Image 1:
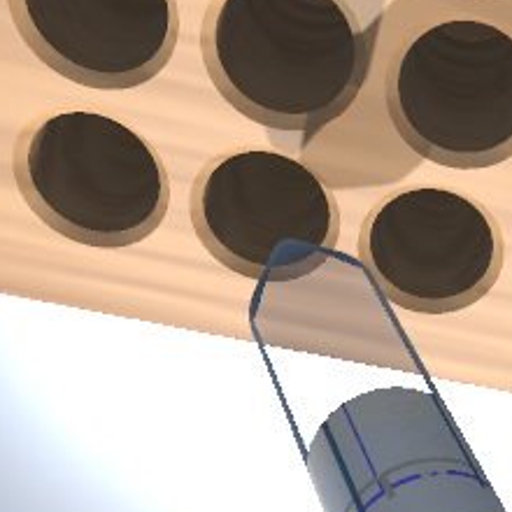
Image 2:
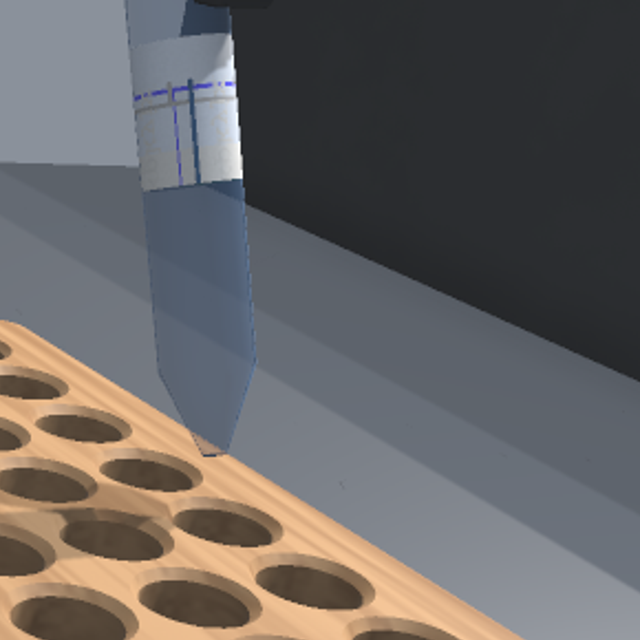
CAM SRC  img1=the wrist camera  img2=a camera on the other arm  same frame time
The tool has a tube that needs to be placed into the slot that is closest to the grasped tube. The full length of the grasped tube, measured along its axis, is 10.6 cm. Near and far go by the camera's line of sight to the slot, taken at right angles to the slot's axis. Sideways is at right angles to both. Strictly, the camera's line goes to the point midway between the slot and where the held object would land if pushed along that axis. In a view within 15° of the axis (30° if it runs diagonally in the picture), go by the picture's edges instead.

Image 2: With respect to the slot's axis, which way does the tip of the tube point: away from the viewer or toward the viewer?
toward

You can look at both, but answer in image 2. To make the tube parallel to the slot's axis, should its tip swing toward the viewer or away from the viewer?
away

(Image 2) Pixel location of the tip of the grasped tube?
x=214, y=454

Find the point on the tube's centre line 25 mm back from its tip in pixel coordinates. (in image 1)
x=329, y=337

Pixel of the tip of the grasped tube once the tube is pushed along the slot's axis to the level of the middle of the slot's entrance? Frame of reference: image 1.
x=299, y=214

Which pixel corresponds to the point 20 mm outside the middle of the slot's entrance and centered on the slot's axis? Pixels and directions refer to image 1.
x=245, y=281

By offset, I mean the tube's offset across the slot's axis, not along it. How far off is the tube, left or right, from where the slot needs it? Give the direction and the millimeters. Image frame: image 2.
5 mm left

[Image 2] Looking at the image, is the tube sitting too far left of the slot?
Yes

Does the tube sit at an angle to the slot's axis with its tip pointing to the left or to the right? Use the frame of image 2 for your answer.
right

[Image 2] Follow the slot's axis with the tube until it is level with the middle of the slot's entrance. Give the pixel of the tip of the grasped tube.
x=201, y=511

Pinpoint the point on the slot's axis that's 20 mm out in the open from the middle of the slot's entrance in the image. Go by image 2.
x=245, y=428

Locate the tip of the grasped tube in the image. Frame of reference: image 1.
x=288, y=253

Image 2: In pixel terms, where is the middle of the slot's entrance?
x=224, y=521

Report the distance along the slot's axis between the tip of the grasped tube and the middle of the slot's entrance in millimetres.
12 mm

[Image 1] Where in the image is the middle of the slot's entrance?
x=265, y=216

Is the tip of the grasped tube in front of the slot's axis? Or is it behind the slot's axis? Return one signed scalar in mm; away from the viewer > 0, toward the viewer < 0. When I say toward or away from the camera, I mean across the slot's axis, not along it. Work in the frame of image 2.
+3

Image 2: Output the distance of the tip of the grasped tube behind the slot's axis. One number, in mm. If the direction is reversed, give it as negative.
+3

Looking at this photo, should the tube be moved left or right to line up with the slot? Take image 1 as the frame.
It should be moved left.

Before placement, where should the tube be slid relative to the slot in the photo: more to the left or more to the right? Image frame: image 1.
It should be slid more to the left.
